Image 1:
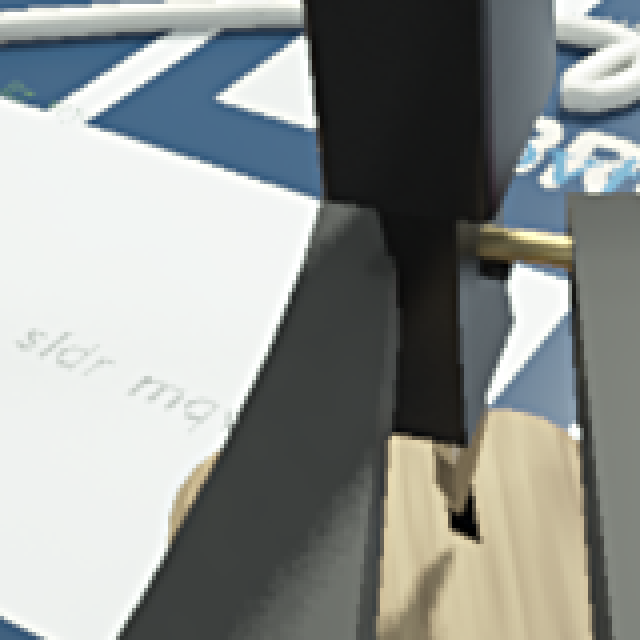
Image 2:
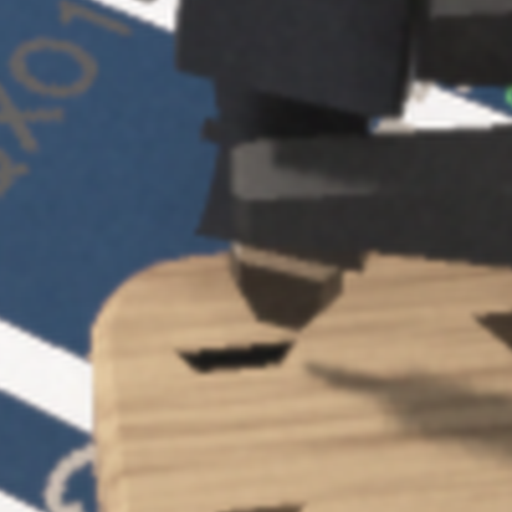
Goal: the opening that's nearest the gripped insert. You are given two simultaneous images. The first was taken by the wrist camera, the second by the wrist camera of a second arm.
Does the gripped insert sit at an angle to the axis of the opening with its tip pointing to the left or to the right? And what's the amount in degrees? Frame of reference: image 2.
2° left
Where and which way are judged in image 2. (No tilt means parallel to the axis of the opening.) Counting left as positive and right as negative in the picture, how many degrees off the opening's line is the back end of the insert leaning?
-2°
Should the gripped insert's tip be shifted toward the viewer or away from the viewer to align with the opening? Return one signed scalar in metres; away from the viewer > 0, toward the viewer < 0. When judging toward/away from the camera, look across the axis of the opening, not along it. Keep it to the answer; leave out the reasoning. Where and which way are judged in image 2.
-0.0005
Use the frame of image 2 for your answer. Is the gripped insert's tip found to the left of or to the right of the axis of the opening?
right
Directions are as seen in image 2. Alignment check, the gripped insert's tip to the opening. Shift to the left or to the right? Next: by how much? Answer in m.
0.0042 m left
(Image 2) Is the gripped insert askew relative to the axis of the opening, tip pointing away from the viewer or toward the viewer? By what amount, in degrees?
1° away
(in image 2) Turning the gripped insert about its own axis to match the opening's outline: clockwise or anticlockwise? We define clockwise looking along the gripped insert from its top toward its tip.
anticlockwise
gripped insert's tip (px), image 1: (461, 491)
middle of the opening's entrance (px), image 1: (460, 498)
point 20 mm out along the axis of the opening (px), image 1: (455, 344)
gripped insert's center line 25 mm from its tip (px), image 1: (452, 290)
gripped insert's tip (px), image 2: (279, 322)
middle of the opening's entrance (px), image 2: (237, 357)
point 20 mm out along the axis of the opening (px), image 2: (239, 229)
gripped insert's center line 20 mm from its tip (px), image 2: (290, 192)
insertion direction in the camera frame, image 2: [0.00, 0.81, 0.59]
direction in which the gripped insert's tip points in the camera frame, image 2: [-0.04, 0.80, 0.60]
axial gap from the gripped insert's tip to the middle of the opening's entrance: 0.0052 m
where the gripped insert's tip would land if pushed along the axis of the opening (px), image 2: (278, 355)
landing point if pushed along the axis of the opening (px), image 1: (463, 529)
